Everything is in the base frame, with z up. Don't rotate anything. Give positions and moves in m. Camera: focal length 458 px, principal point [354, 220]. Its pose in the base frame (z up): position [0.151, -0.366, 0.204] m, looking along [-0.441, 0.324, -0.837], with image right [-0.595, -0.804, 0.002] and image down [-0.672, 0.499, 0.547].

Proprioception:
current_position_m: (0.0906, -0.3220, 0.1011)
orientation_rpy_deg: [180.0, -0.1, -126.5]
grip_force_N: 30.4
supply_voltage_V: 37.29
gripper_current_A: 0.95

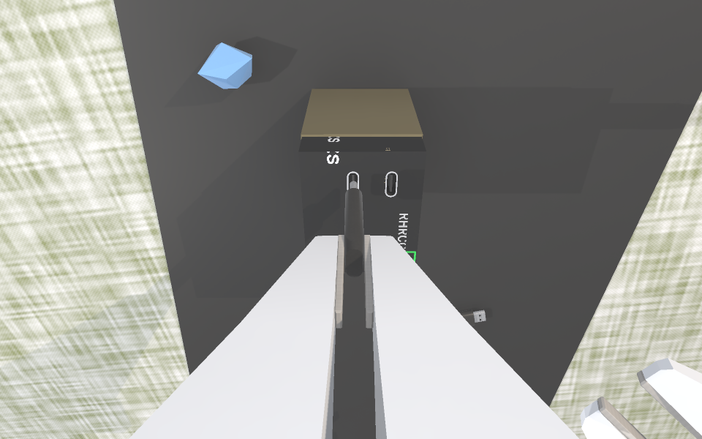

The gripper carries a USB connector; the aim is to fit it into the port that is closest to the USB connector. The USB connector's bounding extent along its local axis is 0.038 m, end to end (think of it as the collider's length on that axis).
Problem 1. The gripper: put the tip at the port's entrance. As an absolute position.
(0.0907, -0.3219, 0.0961)
